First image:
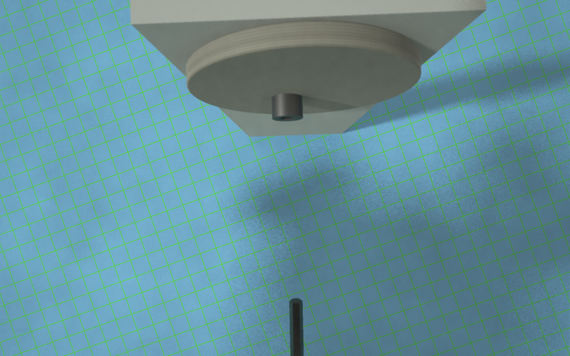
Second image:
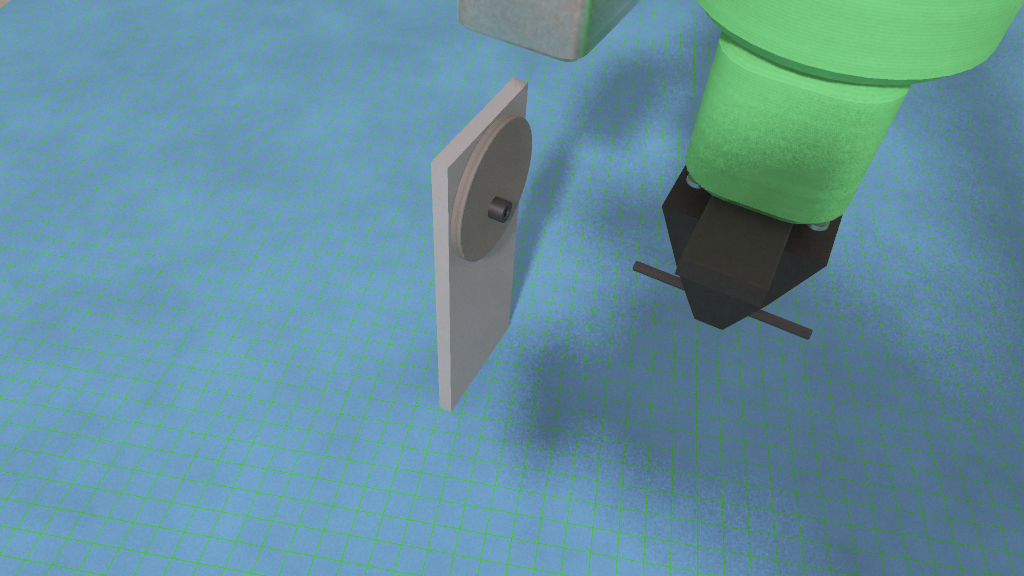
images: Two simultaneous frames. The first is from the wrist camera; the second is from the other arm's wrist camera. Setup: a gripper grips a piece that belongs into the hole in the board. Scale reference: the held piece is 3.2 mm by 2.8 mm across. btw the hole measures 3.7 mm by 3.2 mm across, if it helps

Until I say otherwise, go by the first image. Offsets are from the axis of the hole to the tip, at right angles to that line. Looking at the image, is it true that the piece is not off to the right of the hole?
No
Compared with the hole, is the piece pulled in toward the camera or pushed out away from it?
Pushed out
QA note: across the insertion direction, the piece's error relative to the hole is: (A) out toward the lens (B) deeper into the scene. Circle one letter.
B
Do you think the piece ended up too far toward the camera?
No
